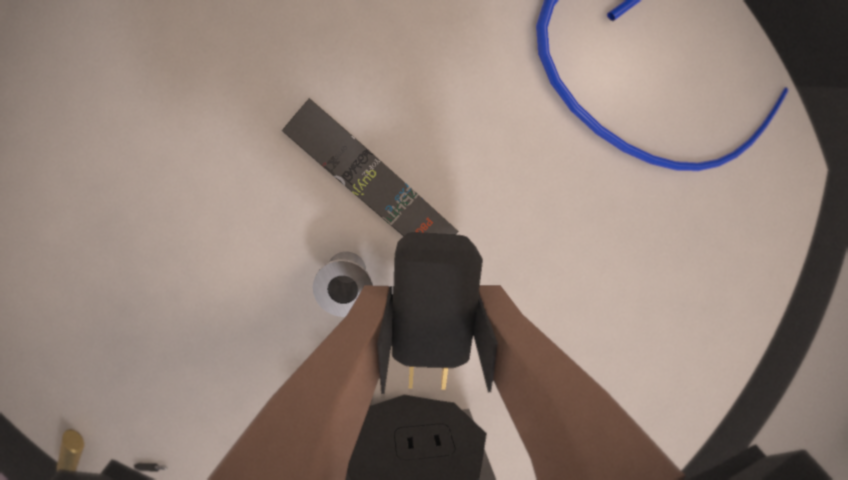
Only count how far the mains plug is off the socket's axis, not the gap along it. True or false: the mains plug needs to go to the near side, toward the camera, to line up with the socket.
False

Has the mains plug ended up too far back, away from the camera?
No

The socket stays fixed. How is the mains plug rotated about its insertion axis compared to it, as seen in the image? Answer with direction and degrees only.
clockwise 8 degrees

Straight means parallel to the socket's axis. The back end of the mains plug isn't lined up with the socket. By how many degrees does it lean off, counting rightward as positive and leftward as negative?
+3°

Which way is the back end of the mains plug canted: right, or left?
It's canted right.

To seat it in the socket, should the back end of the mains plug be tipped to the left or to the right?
left

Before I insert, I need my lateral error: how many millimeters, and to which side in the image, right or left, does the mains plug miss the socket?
0.9 mm, right

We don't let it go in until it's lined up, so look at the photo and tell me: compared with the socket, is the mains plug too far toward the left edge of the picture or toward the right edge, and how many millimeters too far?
Toward the right edge, 0.9 mm

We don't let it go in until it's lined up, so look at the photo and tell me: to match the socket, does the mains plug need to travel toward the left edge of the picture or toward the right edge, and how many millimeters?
Toward the left edge, 0.9 mm
